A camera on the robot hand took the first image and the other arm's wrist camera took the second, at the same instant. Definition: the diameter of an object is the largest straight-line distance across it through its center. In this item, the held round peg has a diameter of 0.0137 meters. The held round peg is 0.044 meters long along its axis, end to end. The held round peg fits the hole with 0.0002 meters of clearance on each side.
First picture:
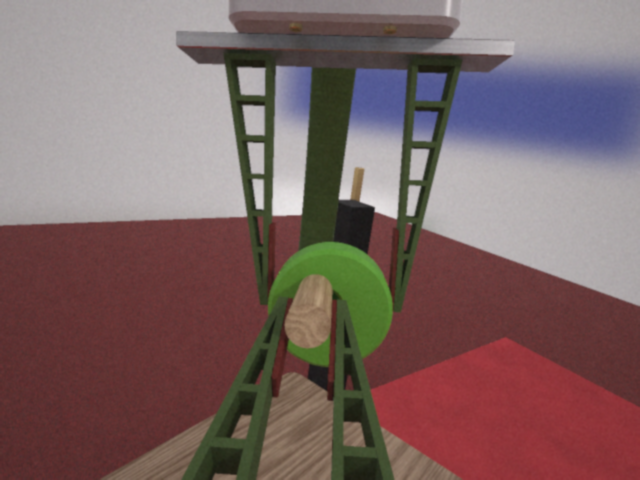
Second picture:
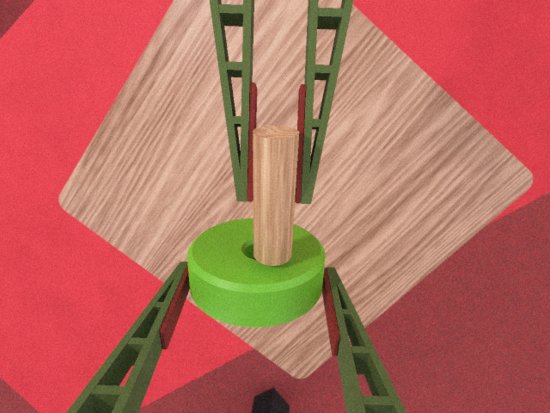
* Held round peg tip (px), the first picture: (315, 290)
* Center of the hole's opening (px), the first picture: (324, 306)
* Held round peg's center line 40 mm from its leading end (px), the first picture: (308, 321)
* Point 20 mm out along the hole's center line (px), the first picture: (322, 326)
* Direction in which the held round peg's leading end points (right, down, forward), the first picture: [0.04, -0.11, 0.99]
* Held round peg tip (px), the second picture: (272, 253)
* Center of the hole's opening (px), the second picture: (263, 248)
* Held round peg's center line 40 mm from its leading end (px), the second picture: (275, 145)
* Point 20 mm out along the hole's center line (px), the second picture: (264, 200)
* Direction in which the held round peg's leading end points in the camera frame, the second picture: [-0.03, 0.87, 0.49]
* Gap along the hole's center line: 2.6 mm
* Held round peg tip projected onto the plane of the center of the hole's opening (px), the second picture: (272, 259)
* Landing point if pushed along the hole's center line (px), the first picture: (315, 288)
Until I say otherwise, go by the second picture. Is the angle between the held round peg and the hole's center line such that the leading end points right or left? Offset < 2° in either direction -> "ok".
ok
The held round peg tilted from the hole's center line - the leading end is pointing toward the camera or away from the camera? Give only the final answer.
Away
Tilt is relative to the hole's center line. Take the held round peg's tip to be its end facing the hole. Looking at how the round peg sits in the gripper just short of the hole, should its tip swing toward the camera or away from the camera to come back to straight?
Its tip should swing 5.3° toward the camera.
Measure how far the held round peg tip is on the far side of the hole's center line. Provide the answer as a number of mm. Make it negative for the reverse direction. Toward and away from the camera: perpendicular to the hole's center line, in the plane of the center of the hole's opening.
-7.7
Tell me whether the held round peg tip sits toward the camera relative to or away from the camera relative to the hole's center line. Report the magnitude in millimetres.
Toward, 7.7 mm
